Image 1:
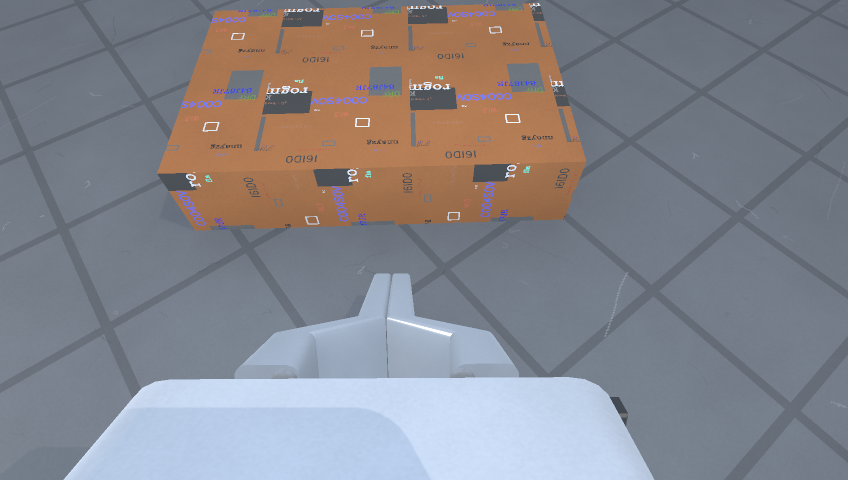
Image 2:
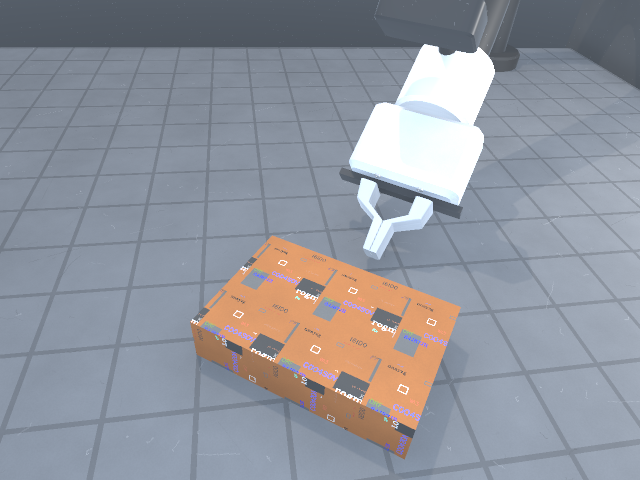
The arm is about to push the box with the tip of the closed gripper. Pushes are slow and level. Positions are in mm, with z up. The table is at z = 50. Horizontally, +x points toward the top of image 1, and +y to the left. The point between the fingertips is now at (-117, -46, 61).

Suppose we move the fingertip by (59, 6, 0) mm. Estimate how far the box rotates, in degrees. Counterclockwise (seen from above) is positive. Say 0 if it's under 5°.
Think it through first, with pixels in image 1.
The push goes from (392, 304) to (383, 162).
In image 1, it goes mostly up.
The center of mass is at (379, 109). Projected to the push's height, it's at (380, 117).
The push's line passes through the center of mass.
Pushing up, through the center of mass, slides it with almost no turn.
Answer: 0

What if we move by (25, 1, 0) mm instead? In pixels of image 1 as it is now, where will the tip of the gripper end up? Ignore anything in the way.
(393, 238)

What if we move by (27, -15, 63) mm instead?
(444, 76)
